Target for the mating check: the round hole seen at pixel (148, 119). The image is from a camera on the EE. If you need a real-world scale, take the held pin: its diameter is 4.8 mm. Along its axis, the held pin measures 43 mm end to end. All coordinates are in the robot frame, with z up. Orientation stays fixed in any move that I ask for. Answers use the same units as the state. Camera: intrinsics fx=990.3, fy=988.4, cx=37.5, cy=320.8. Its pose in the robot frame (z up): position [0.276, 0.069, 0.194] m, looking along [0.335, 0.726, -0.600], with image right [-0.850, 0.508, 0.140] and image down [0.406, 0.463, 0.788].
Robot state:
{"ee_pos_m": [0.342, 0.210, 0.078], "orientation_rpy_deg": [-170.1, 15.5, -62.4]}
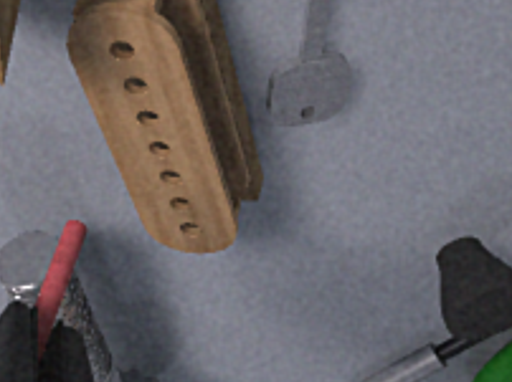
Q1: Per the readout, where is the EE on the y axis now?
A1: 0.210
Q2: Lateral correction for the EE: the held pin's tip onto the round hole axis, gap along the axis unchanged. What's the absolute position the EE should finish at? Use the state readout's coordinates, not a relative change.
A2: [0.341, 0.221, 0.079]
